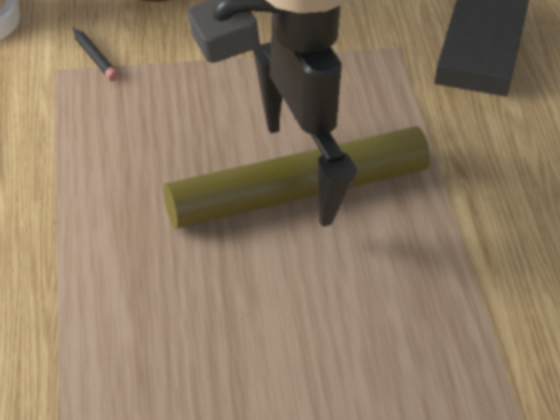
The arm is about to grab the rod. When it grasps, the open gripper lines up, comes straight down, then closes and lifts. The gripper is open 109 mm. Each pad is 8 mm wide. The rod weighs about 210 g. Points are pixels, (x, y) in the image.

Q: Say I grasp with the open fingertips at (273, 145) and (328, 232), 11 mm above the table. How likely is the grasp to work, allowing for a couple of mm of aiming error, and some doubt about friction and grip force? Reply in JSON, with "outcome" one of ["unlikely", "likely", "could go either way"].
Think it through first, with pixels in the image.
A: Way in: clear.
The fingers overlap it by 27 mm from their tips.
Width at the pads: 36 mm
Once gripped, the pads press on it head-on.
Weight: about 210 g
Center of mass: (297, 176), 1 mm horizontally from the middle of where it's gripped
The pads can hold that.
Answer: {"outcome": "likely"}
